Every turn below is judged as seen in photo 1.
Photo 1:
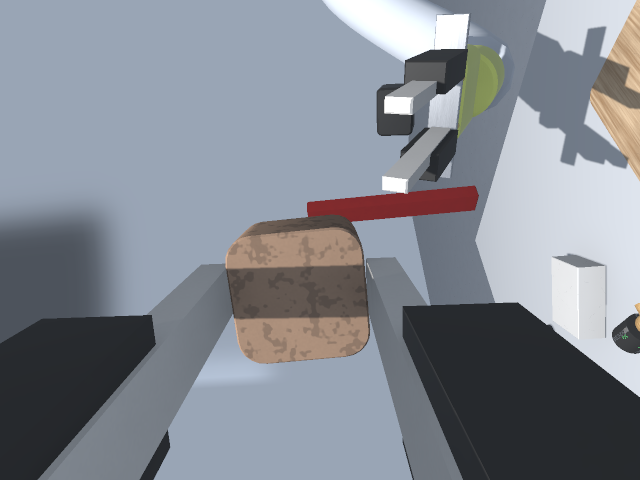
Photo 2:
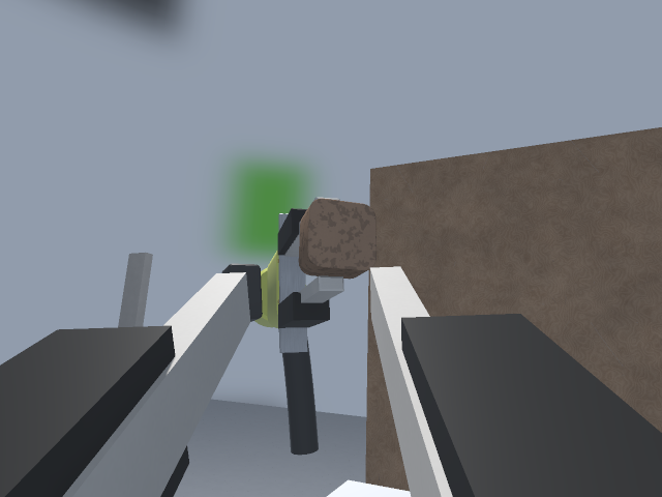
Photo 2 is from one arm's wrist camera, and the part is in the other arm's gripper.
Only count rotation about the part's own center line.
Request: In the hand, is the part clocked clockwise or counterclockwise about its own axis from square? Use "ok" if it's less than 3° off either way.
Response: Counterclockwise
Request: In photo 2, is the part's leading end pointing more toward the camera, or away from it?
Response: Toward
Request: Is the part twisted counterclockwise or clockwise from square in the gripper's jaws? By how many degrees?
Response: Counterclockwise, 4°
